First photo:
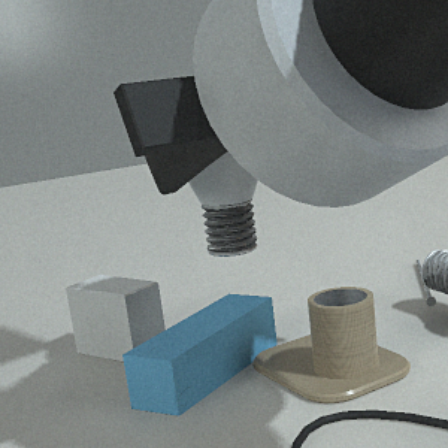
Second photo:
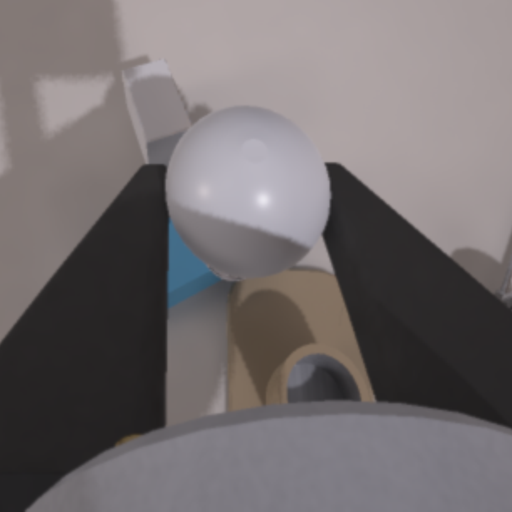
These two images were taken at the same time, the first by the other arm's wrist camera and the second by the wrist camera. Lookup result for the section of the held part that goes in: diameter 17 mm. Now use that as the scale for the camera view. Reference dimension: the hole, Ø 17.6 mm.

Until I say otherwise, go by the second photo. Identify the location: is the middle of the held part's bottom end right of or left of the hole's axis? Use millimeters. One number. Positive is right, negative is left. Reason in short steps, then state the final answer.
Leading end at [232, 246], hole at [324, 397]
Gap along the axis ≈ 16.1 mm
Pushed straight in, it lands at [228, 264]
Its miss has a component of 81.1 px left
Scale that way ≈ 3.92 px/mm
Offset = 81.1 / 3.92 = 20.7 mm
Answer: -20.7
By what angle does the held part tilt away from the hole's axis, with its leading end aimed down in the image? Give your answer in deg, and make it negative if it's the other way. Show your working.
Leading end at [232, 246]
50 mm back along its center line: [253, 156]
If it were straight, that would be at [253, 156]
The difference has a component of 0.0 px up in the image
At about 5.32 px/mm, that's 0.0 / 5.32 = 0.0 mm
Its rear end leans asin(0.0 / 50) = 0° that way
Answer: 0
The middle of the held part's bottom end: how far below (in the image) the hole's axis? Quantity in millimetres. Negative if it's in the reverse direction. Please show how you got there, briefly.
Leading end at [232, 246], hole at [324, 397]
Gap along the axis ≈ 16.1 mm
Pushed straight in, it lands at [228, 264]
Its miss has a component of 133.1 px up in the image
Scale that way ≈ 4.57 px/mm
Offset = 133.1 / 4.57 = 29.1 mm
Answer: -29.1
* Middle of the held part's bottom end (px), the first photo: [233, 250]
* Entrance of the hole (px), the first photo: [340, 297]
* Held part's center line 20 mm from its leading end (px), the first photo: [225, 190]
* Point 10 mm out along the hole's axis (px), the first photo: [337, 267]
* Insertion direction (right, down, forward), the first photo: [0.07, 0.96, 0.27]
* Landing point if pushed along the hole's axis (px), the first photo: [238, 296]
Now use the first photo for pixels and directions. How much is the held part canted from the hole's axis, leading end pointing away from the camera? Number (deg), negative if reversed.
0
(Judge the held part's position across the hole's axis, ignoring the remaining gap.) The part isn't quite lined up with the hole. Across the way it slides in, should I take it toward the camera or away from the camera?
toward
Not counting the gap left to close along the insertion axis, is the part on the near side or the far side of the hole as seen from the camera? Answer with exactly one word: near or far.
far
